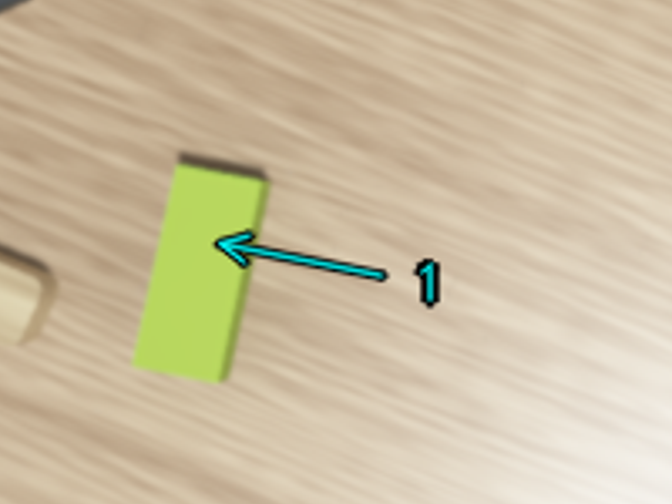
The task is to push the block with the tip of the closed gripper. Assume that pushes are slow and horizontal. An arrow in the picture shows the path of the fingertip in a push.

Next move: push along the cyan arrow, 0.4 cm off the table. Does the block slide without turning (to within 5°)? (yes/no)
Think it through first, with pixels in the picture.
The push goes from (382, 275) to (220, 243).
In the picture, it goes mostly left.
The center of mass is at (203, 272).
The push's line passes above the center of mass.
Pushing left, above the center of mass, turns it counterclockwise.
Answer: no
